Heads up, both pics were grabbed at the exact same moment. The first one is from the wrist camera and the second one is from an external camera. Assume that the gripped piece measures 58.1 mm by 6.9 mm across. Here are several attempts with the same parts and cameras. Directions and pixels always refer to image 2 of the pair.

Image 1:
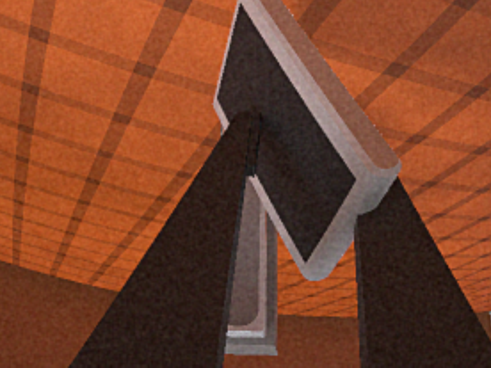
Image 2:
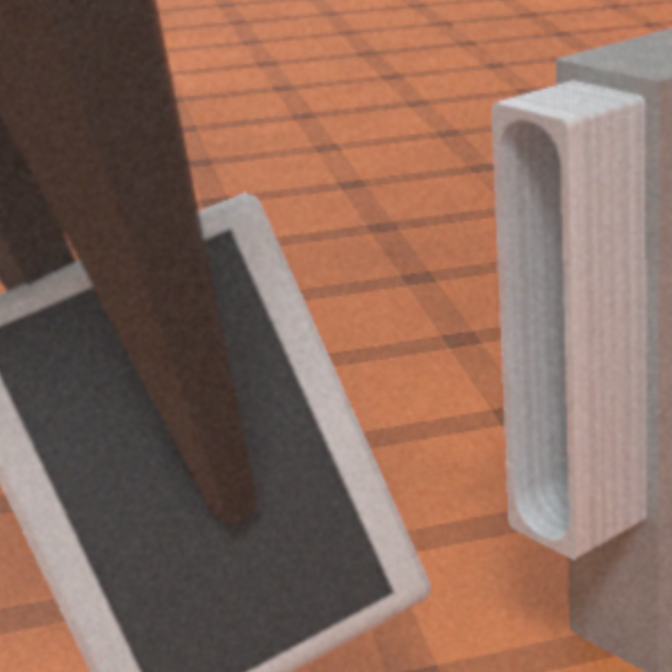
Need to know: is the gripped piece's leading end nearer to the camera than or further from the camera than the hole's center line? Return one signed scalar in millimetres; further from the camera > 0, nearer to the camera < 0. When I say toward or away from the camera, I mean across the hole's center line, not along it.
7.5
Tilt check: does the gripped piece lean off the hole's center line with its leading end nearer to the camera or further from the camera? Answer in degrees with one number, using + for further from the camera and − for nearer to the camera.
-19
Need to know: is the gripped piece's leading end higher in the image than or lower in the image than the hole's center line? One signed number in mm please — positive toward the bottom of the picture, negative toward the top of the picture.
-3.2
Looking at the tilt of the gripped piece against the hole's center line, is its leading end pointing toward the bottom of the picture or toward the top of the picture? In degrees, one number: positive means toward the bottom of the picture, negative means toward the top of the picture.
-3
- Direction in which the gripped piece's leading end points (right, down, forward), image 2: [0.84, -0.40, 0.36]

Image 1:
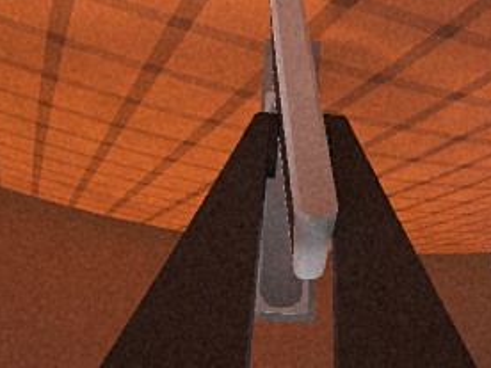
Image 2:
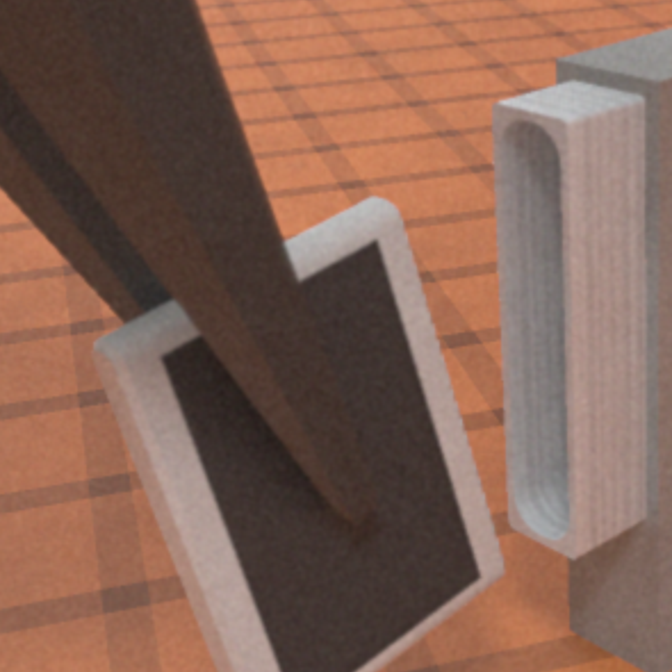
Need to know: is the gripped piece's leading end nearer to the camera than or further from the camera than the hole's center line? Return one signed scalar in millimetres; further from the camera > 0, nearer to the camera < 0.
4.2
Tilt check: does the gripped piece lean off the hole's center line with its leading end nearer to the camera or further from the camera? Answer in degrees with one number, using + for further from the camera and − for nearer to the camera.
-5
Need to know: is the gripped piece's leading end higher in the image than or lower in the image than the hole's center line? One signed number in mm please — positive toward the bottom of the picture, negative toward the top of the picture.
1.7
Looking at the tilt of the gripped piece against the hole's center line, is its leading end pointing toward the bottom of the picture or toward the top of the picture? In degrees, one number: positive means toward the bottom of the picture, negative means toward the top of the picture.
-8
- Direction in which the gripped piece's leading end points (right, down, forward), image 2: [0.69, -0.43, 0.58]

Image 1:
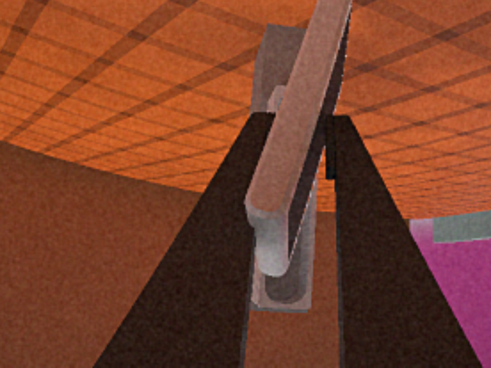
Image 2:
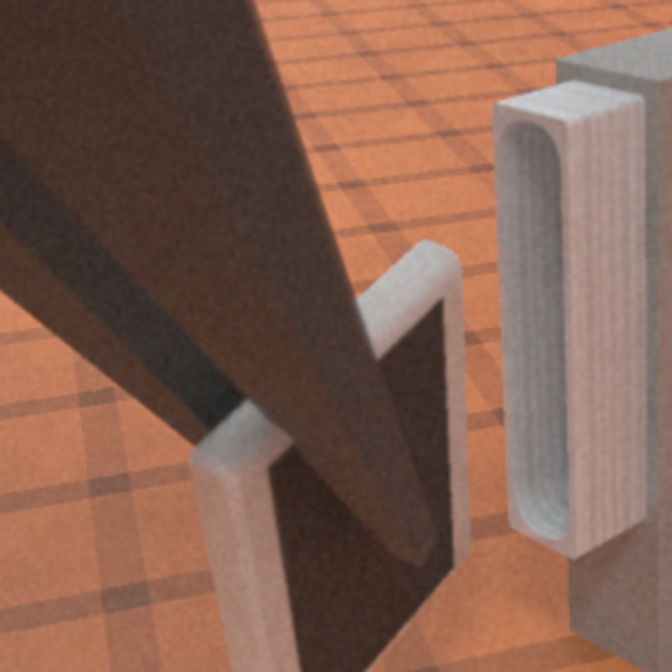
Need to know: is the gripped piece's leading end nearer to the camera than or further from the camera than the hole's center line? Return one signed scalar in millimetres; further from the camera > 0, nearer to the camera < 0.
2.1
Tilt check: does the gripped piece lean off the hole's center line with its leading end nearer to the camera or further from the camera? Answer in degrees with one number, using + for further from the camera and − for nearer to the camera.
1
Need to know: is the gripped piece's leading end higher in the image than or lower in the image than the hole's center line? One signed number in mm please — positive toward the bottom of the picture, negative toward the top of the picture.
3.8
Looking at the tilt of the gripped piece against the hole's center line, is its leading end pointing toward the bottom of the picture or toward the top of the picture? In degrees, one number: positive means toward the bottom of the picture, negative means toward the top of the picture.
-19
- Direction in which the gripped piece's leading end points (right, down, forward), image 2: [0.53, -0.56, 0.63]
